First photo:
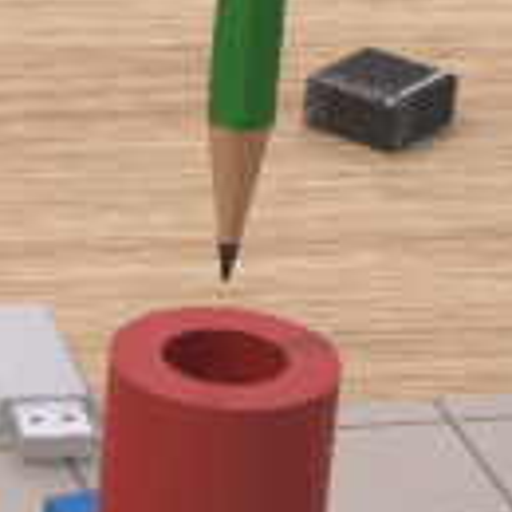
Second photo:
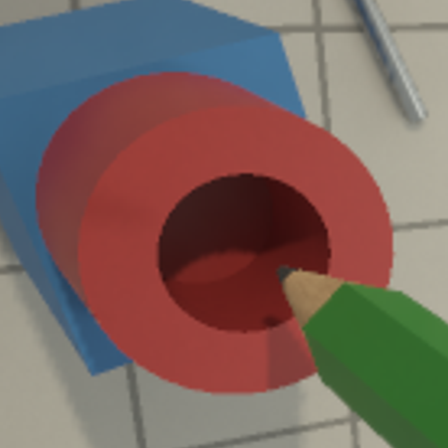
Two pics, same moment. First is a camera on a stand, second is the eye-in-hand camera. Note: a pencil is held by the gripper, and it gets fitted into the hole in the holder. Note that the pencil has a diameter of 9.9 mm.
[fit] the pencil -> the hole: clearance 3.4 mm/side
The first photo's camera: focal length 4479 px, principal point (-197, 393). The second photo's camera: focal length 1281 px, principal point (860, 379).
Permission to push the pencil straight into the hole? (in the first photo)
Yes. It's lined up and straight, so push it straight in.
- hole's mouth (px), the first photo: (225, 356)
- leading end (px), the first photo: (225, 280)
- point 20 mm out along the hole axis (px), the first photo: (238, 217)
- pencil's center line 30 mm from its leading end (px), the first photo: (244, 65)
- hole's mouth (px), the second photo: (247, 254)
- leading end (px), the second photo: (282, 271)
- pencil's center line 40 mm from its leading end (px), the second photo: (439, 397)
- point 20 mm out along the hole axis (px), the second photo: (307, 304)
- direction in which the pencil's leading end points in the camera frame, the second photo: [-0.62, -0.30, 0.72]
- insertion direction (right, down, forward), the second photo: [-0.62, -0.30, 0.72]
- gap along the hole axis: 10.9 mm
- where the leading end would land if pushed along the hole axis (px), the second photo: (250, 246)
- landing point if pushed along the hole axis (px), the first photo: (218, 355)
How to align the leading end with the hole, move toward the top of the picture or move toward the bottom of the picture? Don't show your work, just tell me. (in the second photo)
down
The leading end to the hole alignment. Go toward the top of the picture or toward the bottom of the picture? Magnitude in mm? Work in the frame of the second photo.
down, 0.8 mm
